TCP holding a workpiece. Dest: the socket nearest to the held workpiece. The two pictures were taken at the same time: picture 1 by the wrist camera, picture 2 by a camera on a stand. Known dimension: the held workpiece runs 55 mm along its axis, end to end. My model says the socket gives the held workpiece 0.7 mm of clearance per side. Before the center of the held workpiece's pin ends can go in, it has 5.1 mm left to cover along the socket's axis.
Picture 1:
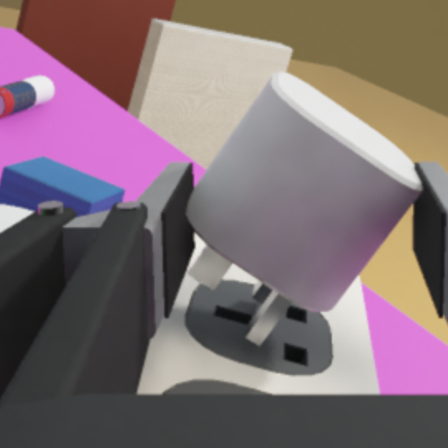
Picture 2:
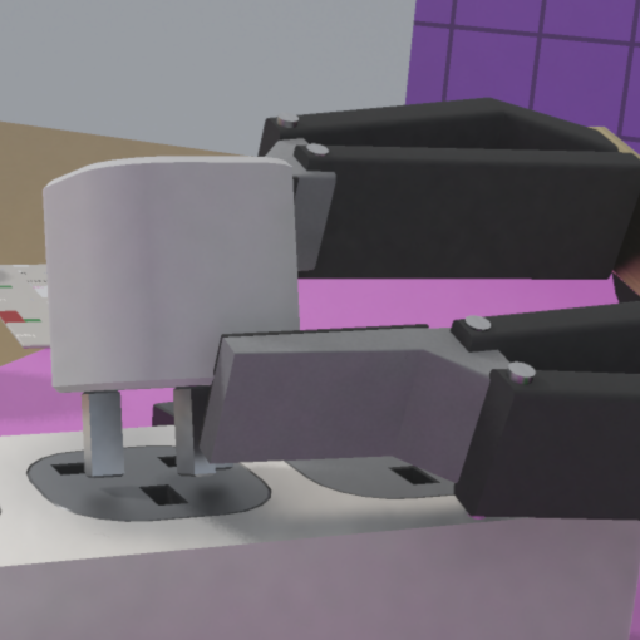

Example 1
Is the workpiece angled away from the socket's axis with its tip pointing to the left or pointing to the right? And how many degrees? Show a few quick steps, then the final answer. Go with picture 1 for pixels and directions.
Tip at [224, 296]
50 mm back along its center line: [337, 140]
If it were straight, that would be at [279, 113]
The difference has a component of 63.6 px to the right
At about 4.06 px/mm, that's 63.6 / 4.06 = 15.7 mm
Its back end leans asin(15.7 / 50) = 18° that way, so its tip points to the left
Final answer: 18 degrees left
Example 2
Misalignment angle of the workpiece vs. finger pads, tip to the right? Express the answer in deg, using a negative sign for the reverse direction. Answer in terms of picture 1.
-35
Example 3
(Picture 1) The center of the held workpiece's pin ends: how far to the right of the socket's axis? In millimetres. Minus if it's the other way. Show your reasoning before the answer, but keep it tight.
Tip at [224, 296], socket at [260, 323]
Gap along the axis ≈ 5.1 mm
Pushed straight in, it lands at [219, 314]
Its miss has a component of 42.4 px to the left
Scale that way ≈ 3.86 px/mm
Offset = 42.4 / 3.86 = 11.0 mm
Final answer: -11.0
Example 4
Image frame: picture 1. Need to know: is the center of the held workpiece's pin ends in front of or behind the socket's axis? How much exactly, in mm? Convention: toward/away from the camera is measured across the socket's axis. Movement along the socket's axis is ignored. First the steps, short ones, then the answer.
Picture 1: tip at [224, 296], socket at [260, 323]
Picture 2: tip at [179, 474], socket at [148, 481]
Let g be the gap along the axis, d the offset away from picture 1's camera, and s the offset to the right in picture 1
s ≈ -11.0 mm
In picture 1 it looks 3.5 mm out along the axis: 0.9 g + 0.44 d + 0.01 s = 3.5
In picture 2 it looks 5.6 mm across the axis (right is positive): -0.94 d - 0.34 s = 5.6
Solving: g = 5.0 mm, d = -2.0 mm
Final answer: 2.0 mm in front
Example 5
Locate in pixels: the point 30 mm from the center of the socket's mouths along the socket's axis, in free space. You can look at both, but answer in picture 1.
[293, 217]
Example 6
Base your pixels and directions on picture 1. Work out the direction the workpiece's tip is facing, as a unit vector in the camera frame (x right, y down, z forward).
[-0.57, 0.81, 0.15]
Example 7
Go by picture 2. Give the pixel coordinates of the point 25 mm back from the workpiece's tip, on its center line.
[173, 337]
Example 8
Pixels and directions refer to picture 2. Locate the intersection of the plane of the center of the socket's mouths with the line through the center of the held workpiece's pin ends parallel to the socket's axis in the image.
[178, 501]
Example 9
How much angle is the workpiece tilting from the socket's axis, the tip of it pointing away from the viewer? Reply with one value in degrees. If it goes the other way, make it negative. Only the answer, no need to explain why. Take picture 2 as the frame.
-17
